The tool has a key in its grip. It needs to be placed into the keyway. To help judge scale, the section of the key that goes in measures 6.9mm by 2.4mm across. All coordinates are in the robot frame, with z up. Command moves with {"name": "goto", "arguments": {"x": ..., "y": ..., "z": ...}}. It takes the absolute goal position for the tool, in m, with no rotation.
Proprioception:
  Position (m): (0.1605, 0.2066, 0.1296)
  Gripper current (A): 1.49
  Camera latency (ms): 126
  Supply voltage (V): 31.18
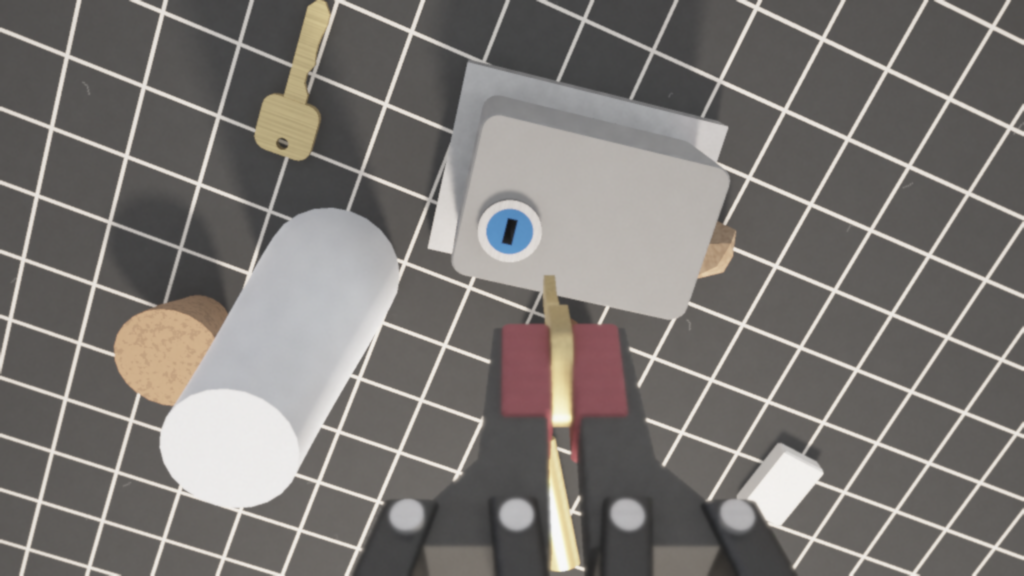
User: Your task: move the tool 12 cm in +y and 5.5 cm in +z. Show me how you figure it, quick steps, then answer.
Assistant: Now at (0.1605, 0.2066, 0.1296)
Move by (0.0000, 0.1200, 0.0550)
x: 0.1605 + 0.0000 = 0.1605
y: 0.2066 + 0.1200 = 0.3266
z: 0.1296 + 0.0550 = 0.1846
Answer: {"name": "goto", "arguments": {"x": 0.1605, "y": 0.3266, "z": 0.1846}}

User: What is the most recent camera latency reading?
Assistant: 126 ms
